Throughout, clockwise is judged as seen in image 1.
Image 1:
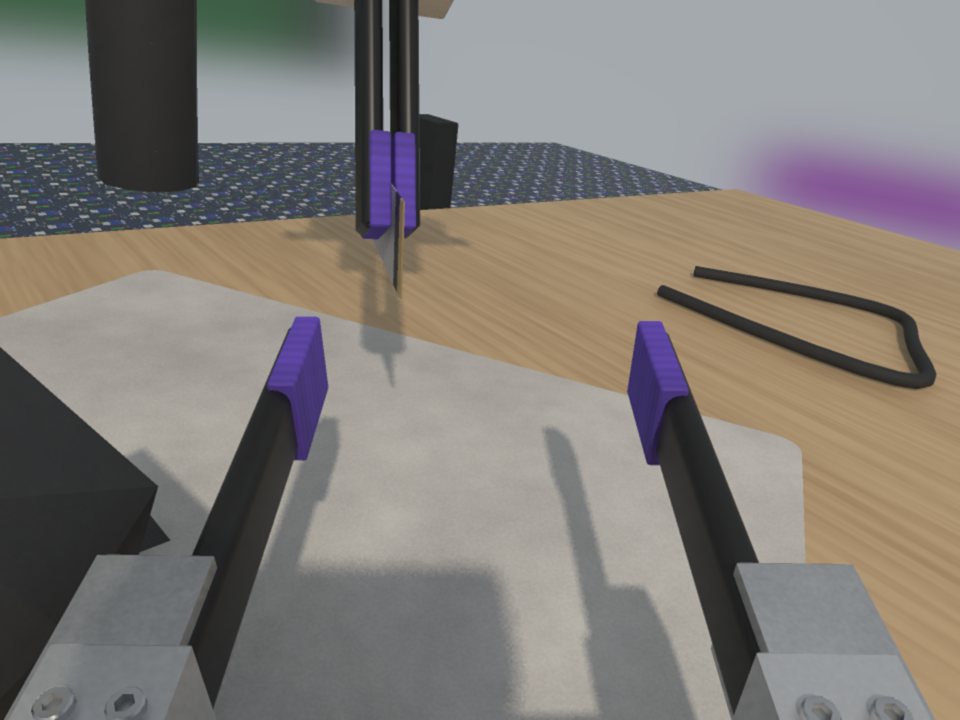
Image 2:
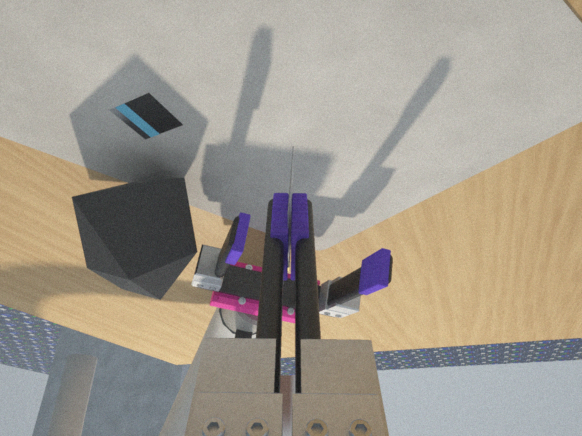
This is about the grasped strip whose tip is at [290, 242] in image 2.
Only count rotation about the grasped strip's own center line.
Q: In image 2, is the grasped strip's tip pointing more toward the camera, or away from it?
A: Away
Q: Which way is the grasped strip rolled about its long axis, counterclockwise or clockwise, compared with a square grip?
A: Counterclockwise
